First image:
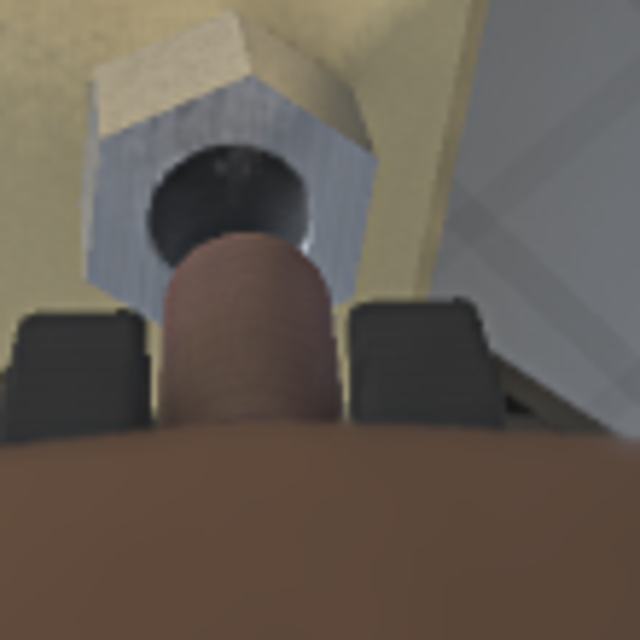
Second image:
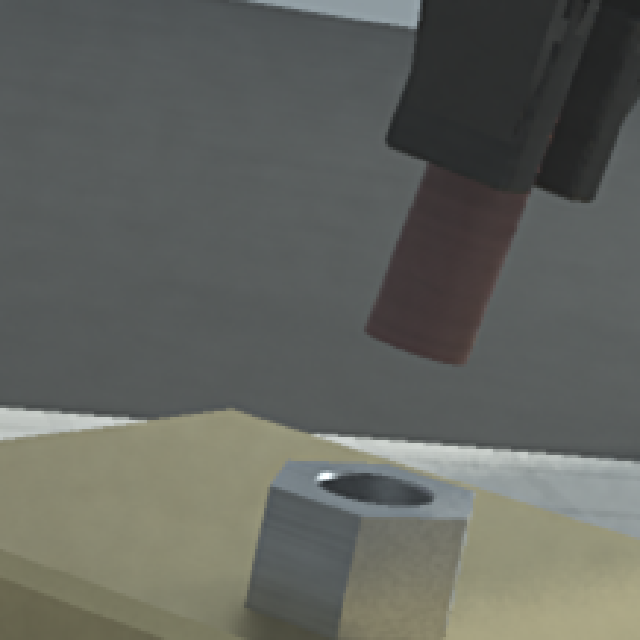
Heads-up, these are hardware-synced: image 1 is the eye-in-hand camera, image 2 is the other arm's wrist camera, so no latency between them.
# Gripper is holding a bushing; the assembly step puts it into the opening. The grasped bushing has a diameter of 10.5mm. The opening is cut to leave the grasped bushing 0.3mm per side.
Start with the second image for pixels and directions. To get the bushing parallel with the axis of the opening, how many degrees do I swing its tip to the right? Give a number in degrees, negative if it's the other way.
9.2

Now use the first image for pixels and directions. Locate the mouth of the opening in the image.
[230, 220]

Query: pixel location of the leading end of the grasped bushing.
[247, 312]

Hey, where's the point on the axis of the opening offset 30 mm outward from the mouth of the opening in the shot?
[282, 472]

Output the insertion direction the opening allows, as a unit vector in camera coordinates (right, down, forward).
[-0.10, -0.53, 0.84]

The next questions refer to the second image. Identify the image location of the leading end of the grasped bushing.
[415, 345]

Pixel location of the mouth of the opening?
[375, 488]

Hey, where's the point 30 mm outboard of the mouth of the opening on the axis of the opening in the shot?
[440, 176]

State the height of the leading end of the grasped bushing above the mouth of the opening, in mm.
14 mm

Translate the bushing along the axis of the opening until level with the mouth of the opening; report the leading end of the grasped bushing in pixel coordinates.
[385, 490]

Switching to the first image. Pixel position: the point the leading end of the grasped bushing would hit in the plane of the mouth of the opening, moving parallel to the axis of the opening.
[225, 209]
